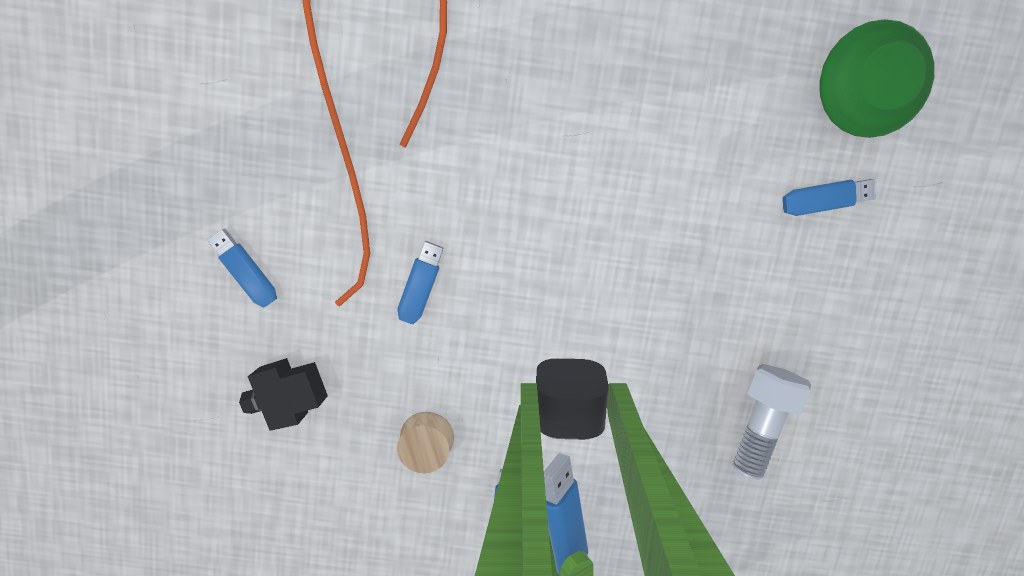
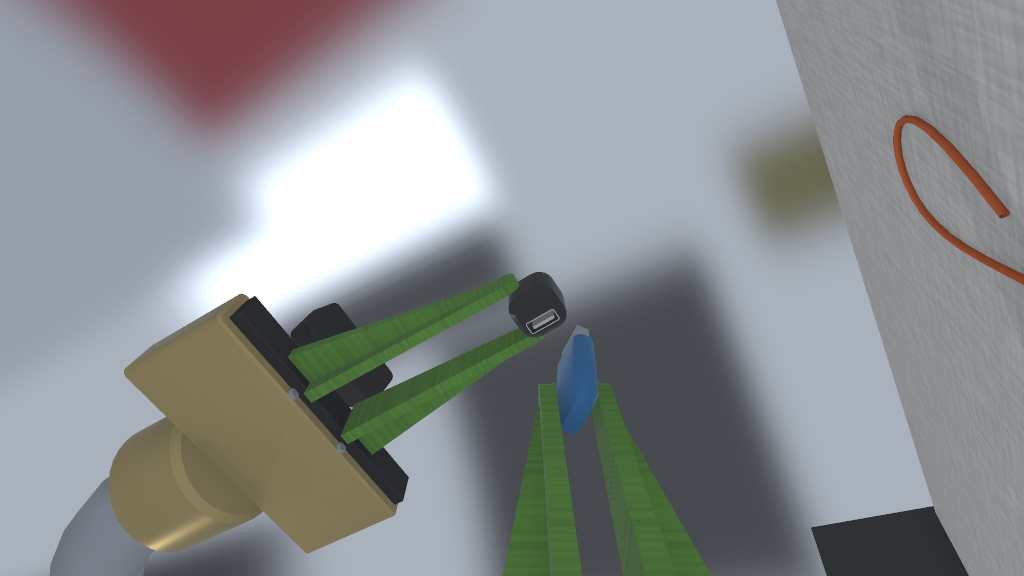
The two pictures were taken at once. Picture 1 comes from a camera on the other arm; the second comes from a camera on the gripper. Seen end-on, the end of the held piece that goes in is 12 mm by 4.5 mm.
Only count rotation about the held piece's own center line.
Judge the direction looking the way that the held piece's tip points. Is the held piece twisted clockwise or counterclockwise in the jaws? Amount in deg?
25 degrees clockwise

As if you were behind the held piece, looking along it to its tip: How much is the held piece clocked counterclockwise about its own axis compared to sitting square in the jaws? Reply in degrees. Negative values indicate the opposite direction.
-25

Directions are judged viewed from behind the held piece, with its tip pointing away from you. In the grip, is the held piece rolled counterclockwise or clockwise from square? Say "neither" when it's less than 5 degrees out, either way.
Clockwise

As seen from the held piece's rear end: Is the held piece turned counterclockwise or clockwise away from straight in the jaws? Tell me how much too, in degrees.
25 degrees clockwise

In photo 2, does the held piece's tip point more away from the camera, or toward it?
Away
